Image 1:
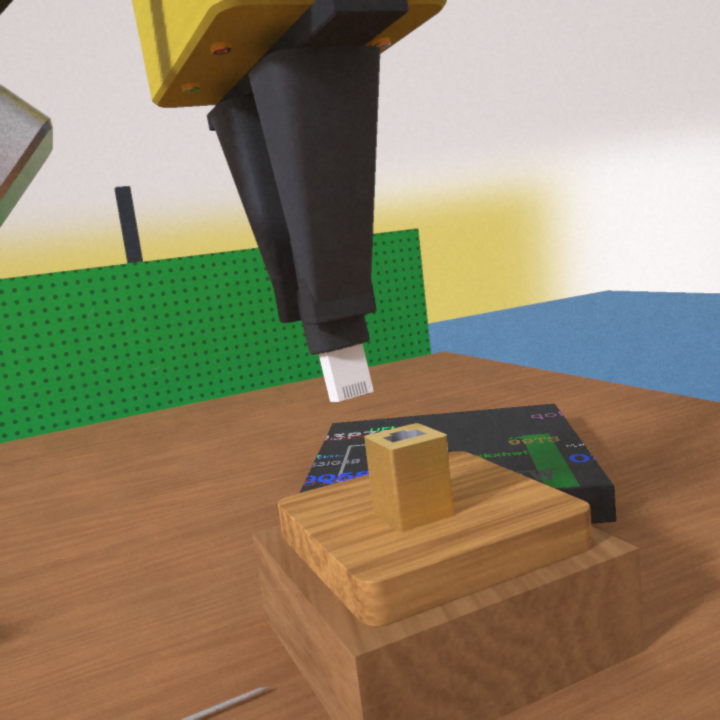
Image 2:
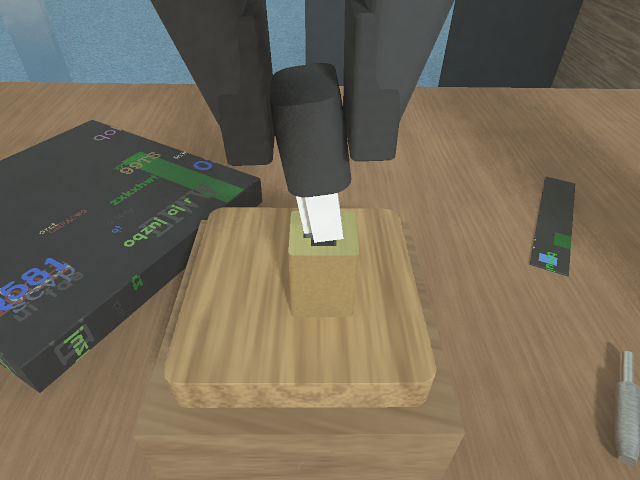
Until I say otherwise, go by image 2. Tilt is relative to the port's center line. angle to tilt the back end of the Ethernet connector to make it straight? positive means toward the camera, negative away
-4°
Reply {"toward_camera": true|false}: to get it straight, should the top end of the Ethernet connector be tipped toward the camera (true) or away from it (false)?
{"toward_camera": false}
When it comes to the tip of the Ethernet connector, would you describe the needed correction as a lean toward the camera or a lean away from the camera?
Toward
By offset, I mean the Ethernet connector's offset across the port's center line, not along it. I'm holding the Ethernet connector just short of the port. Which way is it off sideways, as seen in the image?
Right.
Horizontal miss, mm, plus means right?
1.0 mm
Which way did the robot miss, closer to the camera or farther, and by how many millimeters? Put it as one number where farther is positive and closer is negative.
-16.1 mm
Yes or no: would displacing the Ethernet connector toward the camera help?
No
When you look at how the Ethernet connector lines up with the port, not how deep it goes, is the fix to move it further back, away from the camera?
Yes
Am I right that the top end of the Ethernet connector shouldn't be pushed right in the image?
No
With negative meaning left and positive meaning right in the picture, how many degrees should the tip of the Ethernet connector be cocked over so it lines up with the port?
-9°
